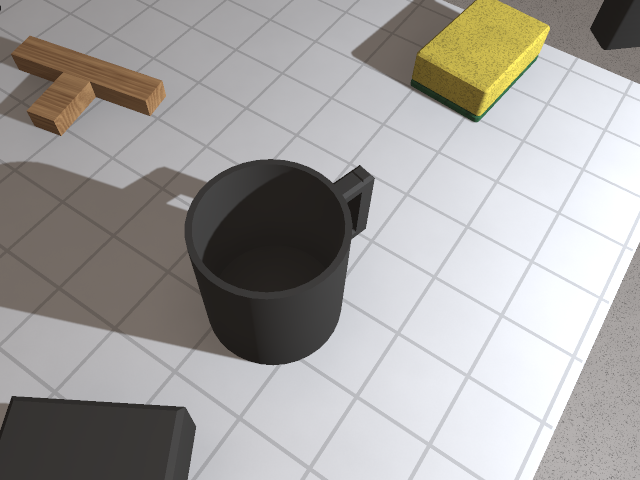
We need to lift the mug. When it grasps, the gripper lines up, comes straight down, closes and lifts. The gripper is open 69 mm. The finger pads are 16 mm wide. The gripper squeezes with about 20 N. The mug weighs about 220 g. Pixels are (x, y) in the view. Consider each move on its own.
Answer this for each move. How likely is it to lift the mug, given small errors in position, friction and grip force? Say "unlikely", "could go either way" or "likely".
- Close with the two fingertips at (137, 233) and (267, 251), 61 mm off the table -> likely
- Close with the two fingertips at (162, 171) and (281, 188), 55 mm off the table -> unlikely
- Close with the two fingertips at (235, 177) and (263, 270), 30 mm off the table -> likely
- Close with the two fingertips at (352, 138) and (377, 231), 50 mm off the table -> could go either way
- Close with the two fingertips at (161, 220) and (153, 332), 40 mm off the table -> unlikely
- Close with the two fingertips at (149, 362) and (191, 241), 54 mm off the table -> unlikely
